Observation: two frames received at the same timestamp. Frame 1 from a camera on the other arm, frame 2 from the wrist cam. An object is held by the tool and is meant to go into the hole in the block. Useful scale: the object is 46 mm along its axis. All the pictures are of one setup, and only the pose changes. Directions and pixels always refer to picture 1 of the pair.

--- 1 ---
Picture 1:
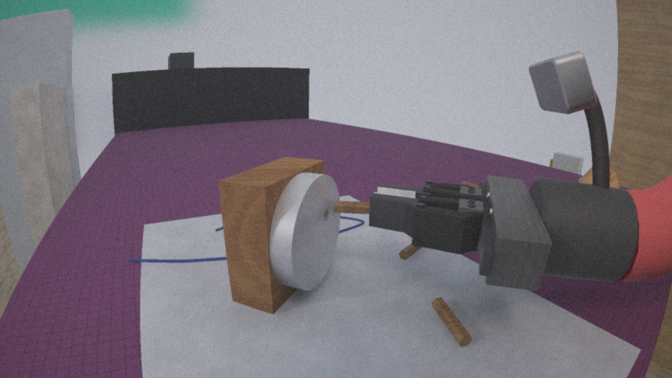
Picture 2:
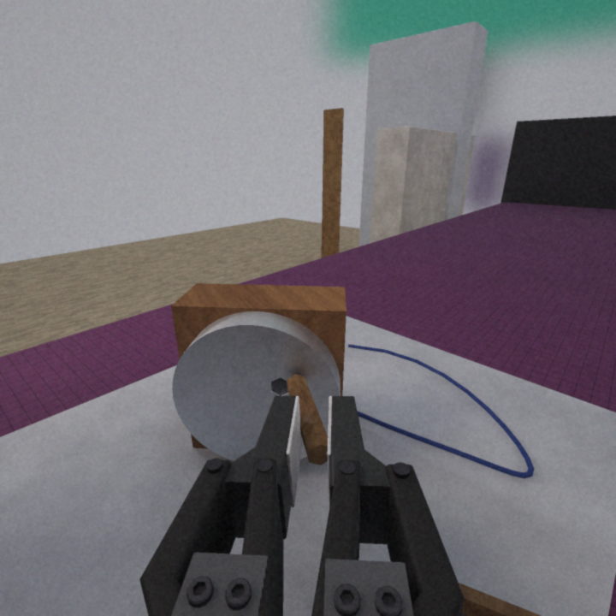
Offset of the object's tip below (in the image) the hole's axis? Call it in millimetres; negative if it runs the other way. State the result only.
-7.4
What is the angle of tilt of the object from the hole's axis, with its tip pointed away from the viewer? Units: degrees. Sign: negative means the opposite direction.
-16

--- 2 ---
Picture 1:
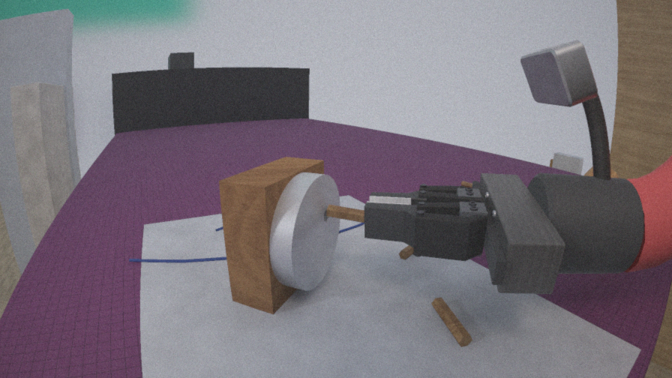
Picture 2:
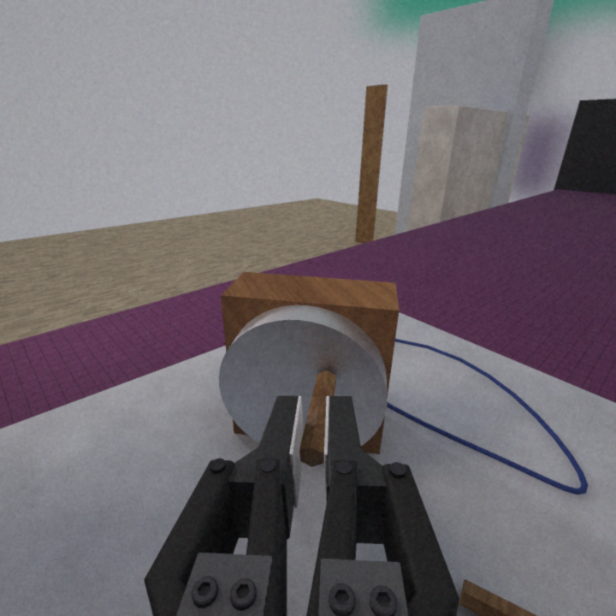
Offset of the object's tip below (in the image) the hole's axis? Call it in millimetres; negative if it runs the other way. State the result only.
-3.8
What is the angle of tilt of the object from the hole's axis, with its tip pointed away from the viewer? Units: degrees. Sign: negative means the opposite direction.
-1
